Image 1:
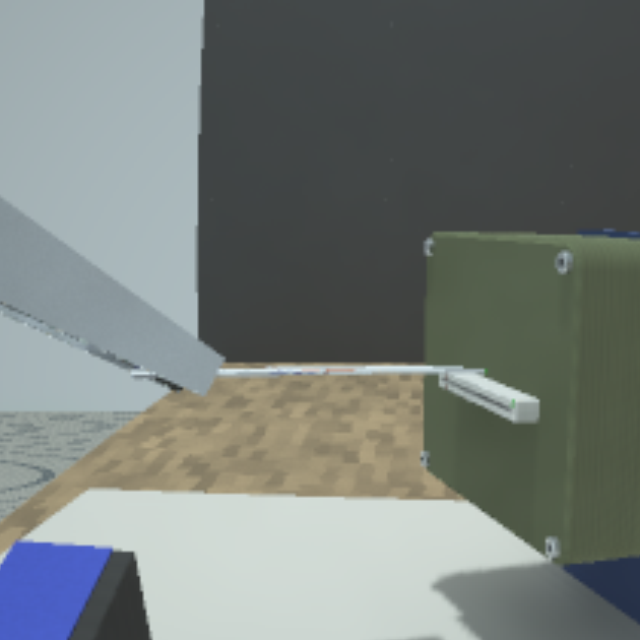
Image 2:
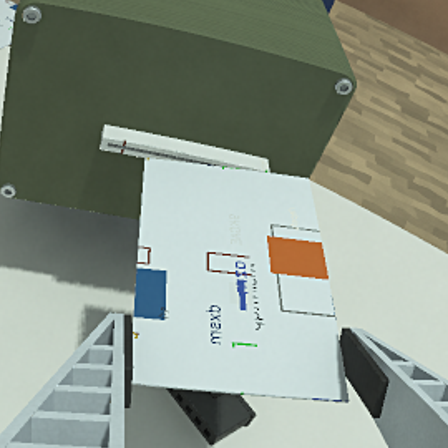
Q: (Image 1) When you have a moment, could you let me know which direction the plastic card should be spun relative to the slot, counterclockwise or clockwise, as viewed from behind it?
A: Clockwise
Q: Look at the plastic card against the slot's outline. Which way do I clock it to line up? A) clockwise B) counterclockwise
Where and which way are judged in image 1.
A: A
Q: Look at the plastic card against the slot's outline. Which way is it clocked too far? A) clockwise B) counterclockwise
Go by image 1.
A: B
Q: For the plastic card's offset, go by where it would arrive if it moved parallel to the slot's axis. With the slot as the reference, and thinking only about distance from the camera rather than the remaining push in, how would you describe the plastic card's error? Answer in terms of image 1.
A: Closer to the camera than the target
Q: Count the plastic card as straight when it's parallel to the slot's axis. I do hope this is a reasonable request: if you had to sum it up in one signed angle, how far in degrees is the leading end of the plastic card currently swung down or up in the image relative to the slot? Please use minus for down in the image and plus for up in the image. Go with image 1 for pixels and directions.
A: -2°
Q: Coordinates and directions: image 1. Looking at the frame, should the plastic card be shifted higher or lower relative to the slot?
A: Lower
